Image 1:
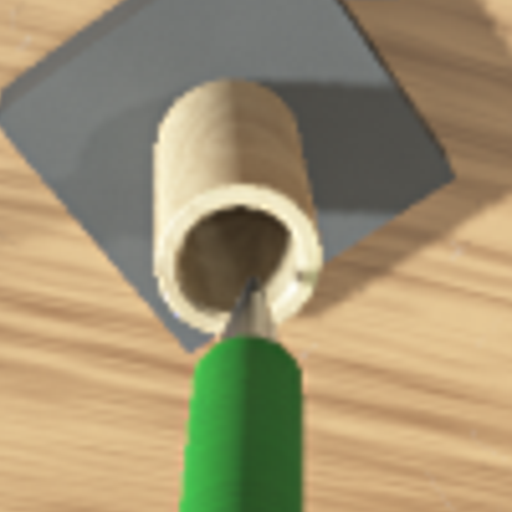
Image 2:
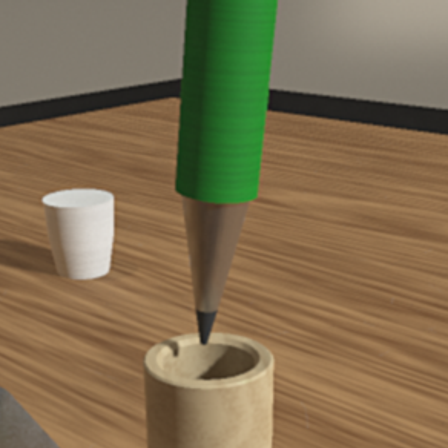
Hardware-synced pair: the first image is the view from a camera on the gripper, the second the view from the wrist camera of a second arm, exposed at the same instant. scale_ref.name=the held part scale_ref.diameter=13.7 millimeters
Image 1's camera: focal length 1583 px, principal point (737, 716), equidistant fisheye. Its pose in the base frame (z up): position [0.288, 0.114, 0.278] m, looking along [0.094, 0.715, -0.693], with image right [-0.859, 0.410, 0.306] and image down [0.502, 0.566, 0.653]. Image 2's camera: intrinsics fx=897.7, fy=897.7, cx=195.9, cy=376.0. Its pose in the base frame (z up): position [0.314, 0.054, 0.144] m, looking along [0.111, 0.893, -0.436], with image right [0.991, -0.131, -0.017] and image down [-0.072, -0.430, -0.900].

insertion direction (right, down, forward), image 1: [-0.31, -0.65, 0.69]
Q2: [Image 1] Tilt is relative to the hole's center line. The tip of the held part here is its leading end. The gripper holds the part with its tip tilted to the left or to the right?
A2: The tip is tilted to the right.
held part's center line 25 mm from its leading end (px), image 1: (248, 374)
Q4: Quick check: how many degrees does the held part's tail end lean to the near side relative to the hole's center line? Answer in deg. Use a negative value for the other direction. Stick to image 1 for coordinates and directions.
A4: -1
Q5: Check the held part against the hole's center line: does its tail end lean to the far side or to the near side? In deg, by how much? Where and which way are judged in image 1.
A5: 1° to the far side
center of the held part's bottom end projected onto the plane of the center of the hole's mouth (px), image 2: (203, 351)
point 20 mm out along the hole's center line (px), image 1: (246, 330)
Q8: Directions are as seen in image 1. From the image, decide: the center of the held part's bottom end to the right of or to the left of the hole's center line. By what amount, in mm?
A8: 1.7 mm right
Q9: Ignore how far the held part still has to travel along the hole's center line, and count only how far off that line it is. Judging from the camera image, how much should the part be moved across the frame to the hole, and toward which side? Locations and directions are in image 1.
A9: 1.7 mm toward the left
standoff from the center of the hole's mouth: 1.5 mm
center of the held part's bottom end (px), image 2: (203, 343)
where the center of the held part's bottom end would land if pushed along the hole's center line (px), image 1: (253, 276)
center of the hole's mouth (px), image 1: (239, 263)
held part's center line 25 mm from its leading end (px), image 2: (215, 205)
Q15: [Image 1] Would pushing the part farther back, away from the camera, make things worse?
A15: Yes
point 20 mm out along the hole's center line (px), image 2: (206, 247)
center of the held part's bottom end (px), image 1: (254, 281)
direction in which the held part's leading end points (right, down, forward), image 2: [-0.07, 0.89, 0.45]
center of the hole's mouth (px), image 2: (208, 357)
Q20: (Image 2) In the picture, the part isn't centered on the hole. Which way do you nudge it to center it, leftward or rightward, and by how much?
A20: Rightward, 0.8 mm
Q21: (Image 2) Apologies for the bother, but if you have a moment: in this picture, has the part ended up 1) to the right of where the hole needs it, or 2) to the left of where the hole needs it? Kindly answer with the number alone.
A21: 2
